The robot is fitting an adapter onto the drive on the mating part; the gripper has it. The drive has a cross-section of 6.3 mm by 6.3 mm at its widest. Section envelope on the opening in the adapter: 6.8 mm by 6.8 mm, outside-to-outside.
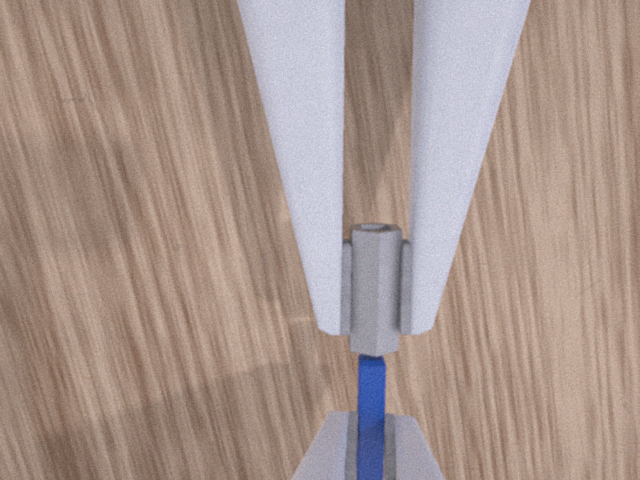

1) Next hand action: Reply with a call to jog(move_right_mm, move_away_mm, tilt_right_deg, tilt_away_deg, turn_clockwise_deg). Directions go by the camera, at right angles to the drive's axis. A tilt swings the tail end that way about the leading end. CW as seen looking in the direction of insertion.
jog(0.0, -0.1, 0, 0, 3)

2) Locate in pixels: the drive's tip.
(372, 357)

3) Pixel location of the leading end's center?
(372, 346)

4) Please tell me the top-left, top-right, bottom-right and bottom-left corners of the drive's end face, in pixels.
(360, 352), (381, 352), (384, 361), (362, 361)

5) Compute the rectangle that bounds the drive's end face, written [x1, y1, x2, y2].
[360, 352, 384, 361]

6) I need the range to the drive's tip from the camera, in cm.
15.3 cm

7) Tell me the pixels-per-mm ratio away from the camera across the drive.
1.6

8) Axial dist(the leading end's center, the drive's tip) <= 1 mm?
no

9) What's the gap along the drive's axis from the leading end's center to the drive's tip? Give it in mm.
2.6 mm

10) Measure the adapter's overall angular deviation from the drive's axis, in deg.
1
